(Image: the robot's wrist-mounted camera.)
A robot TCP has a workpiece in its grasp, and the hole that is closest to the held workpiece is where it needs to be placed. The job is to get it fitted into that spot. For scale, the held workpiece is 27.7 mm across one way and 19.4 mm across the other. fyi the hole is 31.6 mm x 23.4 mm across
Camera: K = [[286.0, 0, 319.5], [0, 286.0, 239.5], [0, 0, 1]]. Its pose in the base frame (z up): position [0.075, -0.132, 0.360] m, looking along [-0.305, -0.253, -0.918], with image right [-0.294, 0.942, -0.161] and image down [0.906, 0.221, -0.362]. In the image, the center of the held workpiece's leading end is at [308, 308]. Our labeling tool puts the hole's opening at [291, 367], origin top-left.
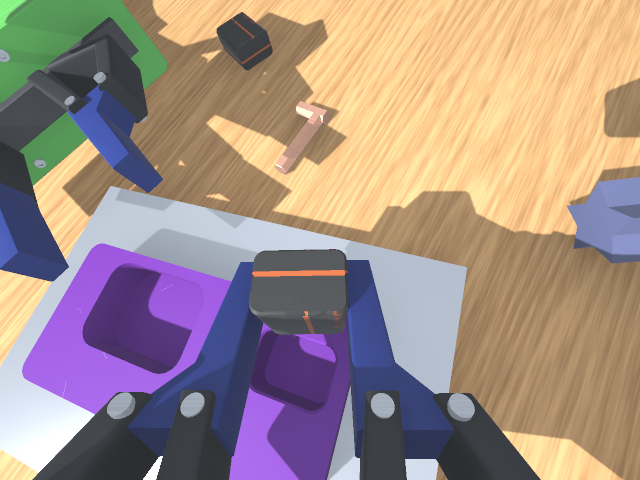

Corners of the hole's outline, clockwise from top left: [265, 325], [338, 349], [321, 416], [244, 385]
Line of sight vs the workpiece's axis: 14°
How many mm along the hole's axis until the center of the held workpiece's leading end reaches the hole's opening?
Unclear when looking along the axis: probably 0 to 11 mm. A look from the side would settle it.
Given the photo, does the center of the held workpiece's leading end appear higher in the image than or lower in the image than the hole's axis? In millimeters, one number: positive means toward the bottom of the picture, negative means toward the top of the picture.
-21.4
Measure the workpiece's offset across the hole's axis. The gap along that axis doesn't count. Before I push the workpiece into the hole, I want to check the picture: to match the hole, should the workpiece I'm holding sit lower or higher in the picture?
lower
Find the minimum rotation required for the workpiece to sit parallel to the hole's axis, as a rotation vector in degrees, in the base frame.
[5, 7, 0]
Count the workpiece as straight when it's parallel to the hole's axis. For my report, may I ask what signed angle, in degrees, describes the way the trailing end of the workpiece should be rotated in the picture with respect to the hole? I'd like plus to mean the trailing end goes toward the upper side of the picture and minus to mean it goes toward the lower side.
-5°
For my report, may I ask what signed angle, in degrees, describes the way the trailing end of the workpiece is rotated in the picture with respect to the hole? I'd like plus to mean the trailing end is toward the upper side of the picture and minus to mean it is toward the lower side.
+5°
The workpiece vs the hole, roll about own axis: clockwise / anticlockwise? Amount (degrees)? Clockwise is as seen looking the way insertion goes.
18° anticlockwise
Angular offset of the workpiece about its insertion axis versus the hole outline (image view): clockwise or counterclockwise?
counterclockwise
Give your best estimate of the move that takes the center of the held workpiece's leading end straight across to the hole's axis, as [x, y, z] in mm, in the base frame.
[22.8, -1.2, 0.0]
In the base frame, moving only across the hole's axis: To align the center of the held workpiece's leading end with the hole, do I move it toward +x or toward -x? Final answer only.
+x
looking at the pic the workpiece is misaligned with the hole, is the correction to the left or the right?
to the left
